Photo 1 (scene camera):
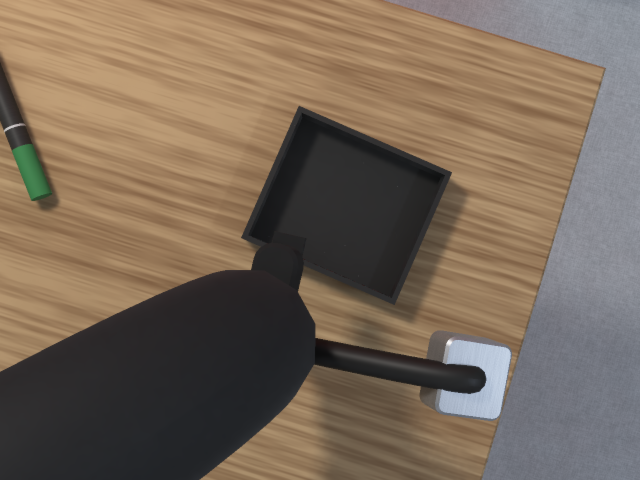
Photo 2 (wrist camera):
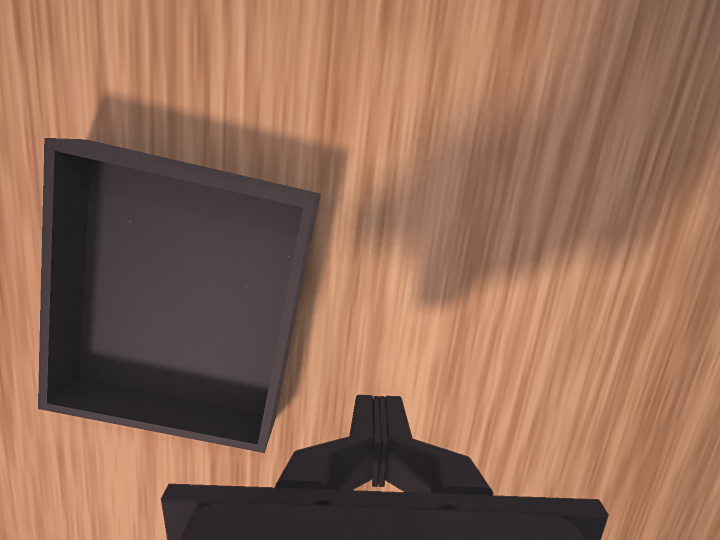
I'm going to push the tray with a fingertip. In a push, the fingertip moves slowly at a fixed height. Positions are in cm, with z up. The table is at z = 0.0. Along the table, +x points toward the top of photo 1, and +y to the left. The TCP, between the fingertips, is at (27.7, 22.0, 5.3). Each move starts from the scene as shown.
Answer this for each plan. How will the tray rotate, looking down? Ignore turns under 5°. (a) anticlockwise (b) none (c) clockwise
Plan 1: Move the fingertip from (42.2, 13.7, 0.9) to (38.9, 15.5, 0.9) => b
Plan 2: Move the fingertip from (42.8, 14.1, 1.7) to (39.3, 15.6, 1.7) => b
